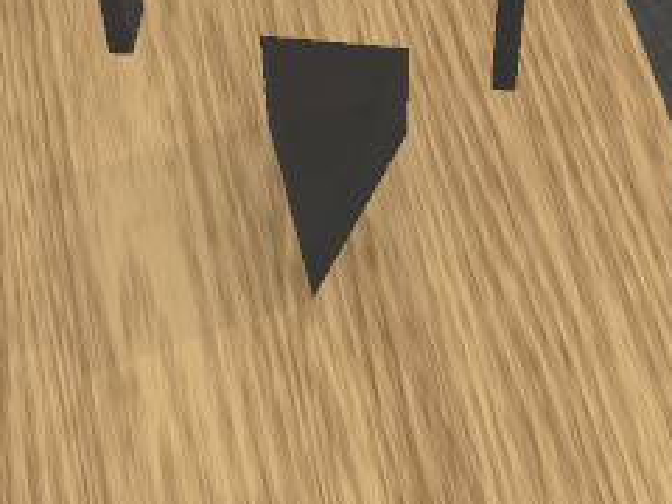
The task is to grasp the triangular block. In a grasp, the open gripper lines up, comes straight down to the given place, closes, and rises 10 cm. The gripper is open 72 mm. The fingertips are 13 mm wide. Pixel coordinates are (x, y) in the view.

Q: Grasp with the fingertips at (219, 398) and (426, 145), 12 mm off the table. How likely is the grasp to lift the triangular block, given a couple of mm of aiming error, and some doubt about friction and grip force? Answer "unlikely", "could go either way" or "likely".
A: unlikely
